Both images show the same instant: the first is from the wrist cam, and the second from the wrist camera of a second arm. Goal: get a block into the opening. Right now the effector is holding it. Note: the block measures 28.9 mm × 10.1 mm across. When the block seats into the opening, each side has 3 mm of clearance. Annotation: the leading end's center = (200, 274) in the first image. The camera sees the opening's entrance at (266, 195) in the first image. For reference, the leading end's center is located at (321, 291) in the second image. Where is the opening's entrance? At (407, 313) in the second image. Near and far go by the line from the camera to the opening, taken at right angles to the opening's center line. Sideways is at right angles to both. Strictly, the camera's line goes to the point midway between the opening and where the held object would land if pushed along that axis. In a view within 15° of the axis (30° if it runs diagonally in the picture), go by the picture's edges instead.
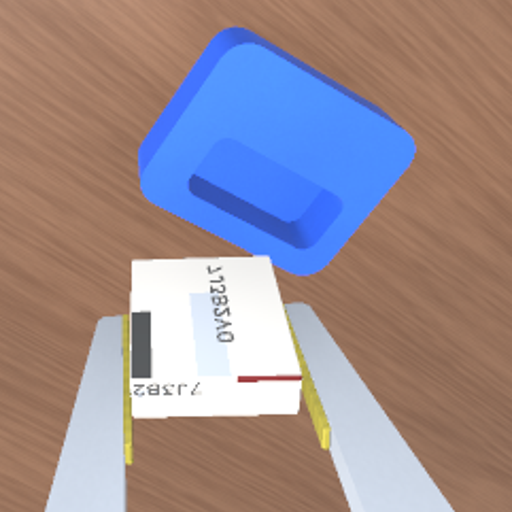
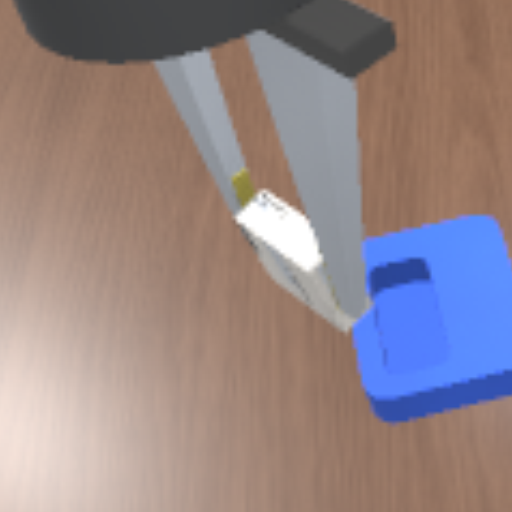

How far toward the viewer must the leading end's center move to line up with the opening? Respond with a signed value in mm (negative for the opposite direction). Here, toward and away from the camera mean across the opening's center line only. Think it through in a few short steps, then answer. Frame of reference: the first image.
The first image: leading end at (200, 274), opening at (266, 195)
The second image: leading end at (321, 291), opening at (407, 313)
Let g be the gap along the axis, d the offset away from the first image's camera, and s the offset to the right in the first image
s ≈ -19.0 mm
In the first image it looks 9.3 mm out along the axis: 0.61 g + 0.78 d + 0.09 s = 9.3
In the second image it looks 10.6 mm out along the axis: 0.61 g - 0.59 d - 0.52 s = 10.6
Solving: g = 8.4 mm, d = 7.5 mm
Answer: 7.5

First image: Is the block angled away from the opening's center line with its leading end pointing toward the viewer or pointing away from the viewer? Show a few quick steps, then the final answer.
Leading end at (200, 274)
20 mm back along its center line: (211, 367)
If it were straight, that would be at (218, 357)
The difference has a component of 8.4 px away from the viewer
At about 4.34 px/mm, that's 8.4 / 4.34 = 1.9 mm
Its back end leans asin(1.9 / 20) = 5° that way, so its leading end points toward the viewer
Answer: Toward

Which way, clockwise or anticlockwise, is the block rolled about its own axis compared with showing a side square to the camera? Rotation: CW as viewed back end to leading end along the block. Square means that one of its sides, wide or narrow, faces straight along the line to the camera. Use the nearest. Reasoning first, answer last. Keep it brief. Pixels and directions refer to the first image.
Across its leading end, its midline runs from (132, 276) to (268, 272)
Square to the camera, that would run from (133, 280) to (268, 268)
So it's rolled about 5° clockwise
Answer: Clockwise

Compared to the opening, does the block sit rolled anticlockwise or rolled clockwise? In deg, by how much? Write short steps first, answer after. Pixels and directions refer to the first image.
Across its leading end, its midline runs from (132, 276) to (268, 272)
Matched to the opening, that would run from (143, 247) to (255, 300)
So it's rolled about 35° anticlockwise
Answer: Anticlockwise, 35 degrees

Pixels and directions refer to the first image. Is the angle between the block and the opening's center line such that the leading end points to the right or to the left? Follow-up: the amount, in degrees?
Right, 5 degrees

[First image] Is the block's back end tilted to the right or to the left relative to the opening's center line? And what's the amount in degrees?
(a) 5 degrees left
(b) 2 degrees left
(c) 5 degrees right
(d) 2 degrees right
a

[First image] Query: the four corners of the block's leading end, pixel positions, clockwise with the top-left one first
(131, 259), (269, 254), (267, 289), (134, 293)

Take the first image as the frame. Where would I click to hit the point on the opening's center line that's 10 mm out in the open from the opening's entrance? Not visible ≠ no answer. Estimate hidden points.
(280, 225)

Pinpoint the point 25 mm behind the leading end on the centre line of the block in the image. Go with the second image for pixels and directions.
(285, 229)

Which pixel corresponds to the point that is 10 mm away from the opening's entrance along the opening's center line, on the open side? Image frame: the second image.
(401, 289)

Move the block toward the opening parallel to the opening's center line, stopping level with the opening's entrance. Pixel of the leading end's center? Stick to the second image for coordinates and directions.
(328, 311)

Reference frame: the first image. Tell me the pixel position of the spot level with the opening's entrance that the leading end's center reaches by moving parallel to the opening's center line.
(194, 247)
